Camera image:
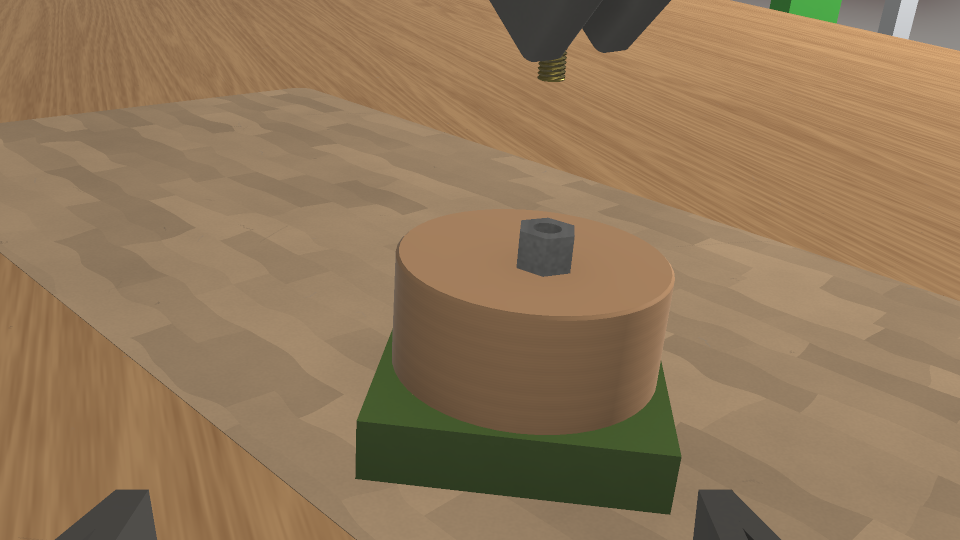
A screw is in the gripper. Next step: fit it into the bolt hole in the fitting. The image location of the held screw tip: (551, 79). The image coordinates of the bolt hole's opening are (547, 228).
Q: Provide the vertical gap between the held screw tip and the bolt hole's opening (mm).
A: 30.9 mm
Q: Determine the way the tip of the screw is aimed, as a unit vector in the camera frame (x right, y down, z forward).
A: [-0.04, 0.91, 0.42]
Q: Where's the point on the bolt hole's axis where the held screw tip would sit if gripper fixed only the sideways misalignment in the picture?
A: (563, 85)
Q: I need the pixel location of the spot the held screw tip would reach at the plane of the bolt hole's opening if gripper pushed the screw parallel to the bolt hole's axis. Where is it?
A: (536, 218)
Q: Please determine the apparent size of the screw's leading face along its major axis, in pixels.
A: 28 px
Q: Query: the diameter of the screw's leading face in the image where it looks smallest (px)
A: 6 px
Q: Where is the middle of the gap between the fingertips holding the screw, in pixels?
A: (553, 10)
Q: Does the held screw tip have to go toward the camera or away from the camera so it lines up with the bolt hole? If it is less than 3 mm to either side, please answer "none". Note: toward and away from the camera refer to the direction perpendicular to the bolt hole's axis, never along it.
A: Toward
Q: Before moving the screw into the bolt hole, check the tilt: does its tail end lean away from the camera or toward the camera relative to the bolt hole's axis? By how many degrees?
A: Toward, 2 degrees
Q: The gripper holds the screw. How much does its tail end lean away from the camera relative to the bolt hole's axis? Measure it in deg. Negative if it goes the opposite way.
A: -2
